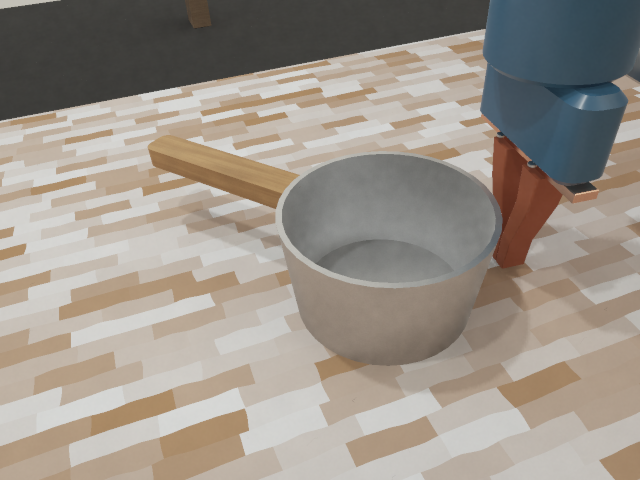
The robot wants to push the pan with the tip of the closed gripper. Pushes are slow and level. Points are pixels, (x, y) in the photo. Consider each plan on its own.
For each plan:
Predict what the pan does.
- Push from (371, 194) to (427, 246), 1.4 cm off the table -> It slides, and turns clockwise by about 35° (seen from above).
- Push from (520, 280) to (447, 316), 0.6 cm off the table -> It slides, and turns clockwise by about 15° (seen from above).
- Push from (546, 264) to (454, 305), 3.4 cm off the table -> It slides, and turns clockwise by about 25° (seen from above).
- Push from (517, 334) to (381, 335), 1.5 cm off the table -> It slides, and turns clockwise by about 35° (seen from above).
